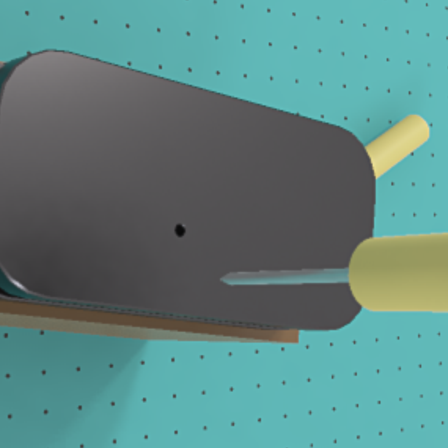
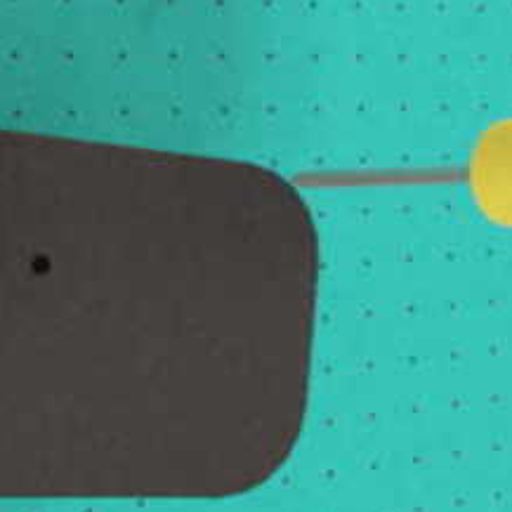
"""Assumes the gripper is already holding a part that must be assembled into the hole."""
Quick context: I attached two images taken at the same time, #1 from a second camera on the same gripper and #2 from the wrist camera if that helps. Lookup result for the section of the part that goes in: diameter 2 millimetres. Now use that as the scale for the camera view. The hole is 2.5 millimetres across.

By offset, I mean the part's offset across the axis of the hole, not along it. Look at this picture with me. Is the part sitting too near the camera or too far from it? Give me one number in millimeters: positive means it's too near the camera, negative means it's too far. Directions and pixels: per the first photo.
+17 mm
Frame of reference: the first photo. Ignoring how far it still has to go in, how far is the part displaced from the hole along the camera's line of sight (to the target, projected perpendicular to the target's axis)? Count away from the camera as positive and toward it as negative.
-17 mm
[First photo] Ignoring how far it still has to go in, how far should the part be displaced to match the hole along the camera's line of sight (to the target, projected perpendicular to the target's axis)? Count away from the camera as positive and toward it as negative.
+17 mm
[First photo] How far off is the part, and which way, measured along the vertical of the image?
9 mm toward the bottom
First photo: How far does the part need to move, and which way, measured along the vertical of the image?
9 mm toward the top
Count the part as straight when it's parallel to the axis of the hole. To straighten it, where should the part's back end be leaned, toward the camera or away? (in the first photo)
It should be leaned away from the camera.
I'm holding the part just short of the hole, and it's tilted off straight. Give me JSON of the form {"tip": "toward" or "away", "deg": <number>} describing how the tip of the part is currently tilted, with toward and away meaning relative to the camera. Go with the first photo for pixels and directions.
{"tip": "away", "deg": 4}
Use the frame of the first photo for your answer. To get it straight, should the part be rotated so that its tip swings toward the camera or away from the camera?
Toward the camera
